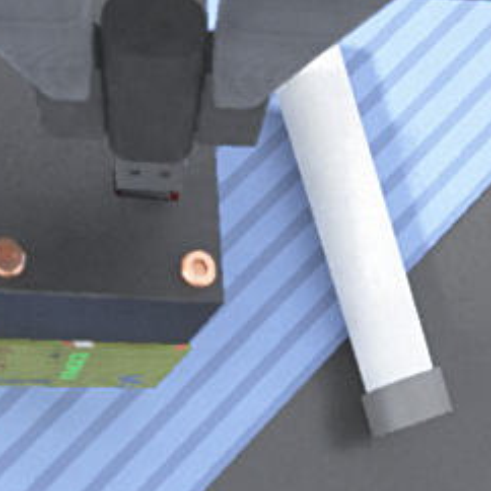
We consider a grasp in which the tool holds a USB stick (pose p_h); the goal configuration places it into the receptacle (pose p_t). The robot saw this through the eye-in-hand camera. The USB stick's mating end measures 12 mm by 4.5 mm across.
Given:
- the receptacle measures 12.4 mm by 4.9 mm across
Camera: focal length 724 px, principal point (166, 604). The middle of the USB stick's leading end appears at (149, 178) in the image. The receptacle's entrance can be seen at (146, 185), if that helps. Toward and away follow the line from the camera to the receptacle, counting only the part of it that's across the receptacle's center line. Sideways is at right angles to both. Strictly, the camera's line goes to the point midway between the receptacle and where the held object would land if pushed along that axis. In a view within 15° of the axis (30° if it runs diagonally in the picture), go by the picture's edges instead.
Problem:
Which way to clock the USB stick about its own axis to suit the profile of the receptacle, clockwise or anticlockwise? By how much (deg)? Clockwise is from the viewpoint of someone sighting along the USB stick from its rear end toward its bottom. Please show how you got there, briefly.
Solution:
Across its bottom, its midline runs from (116, 176) to (182, 179)
Matched to the receptacle, that would run from (116, 179) to (182, 176)
So it's rolled about 5° clockwise
Answer: Anticlockwise, 5°

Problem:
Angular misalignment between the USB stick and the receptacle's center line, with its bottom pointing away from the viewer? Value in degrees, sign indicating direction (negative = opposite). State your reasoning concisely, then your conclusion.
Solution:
Bottom at (149, 178)
30 mm back along its center line: (152, 61)
If it were straight, that would be at (201, 62)
The difference has a component of 22.3 px toward the viewer
At about 6.6 px/mm, that's 22.3 / 6.6 = 3.4 mm
Its rear end leans asin(3.4 / 30) = 7° that way, so its bottom points away from the viewer
Answer: 7

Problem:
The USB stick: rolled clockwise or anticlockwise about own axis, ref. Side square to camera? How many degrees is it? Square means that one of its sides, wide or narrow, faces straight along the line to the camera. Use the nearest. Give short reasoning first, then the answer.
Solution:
Across its bottom, its midline runs from (116, 176) to (182, 179)
Square to the camera, that would run from (116, 176) to (182, 179)
So it's rolled about 0°
Answer: 0°

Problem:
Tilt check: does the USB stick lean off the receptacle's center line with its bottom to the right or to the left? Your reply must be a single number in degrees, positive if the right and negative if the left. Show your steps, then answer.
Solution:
Bottom at (149, 178)
30 mm back along its center line: (152, 61)
If it were straight, that would be at (201, 62)
The difference has a component of 45.9 px to the left
At about 7.47 px/mm, that's 45.9 / 7.47 = 6.1 mm
Its rear end leans asin(6.1 / 30) = 12° that way, so its bottom points to the right
Answer: 12

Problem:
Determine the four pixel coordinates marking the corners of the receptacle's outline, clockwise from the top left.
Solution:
(112, 169), (177, 175), (179, 201), (114, 196)

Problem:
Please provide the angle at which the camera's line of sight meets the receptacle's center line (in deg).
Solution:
32°

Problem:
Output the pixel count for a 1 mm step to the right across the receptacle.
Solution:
5.6

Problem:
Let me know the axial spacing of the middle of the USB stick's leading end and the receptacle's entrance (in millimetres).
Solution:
2.6 mm

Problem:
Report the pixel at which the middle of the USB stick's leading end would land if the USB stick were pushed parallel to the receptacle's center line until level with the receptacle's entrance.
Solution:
(146, 185)
